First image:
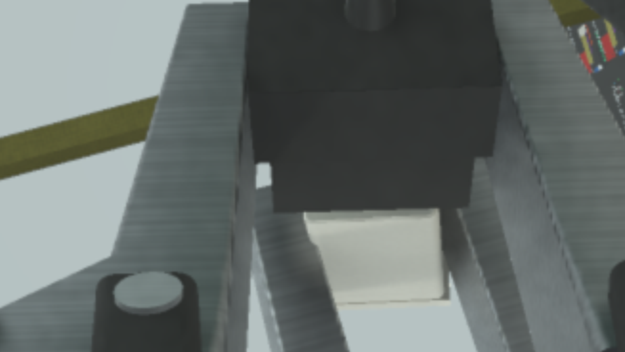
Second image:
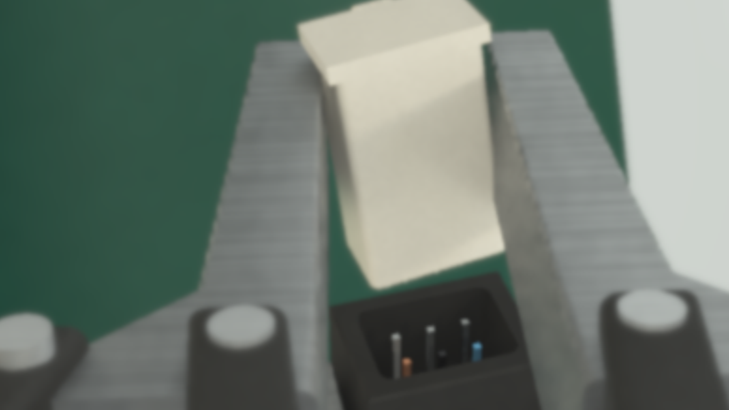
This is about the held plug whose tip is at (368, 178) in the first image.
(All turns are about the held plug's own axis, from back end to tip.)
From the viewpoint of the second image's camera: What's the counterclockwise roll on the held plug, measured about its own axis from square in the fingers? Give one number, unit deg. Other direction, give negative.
+15.7
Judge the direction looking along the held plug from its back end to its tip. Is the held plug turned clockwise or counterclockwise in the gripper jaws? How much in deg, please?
15.7° counterclockwise
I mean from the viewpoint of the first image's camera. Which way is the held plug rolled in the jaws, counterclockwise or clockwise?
clockwise
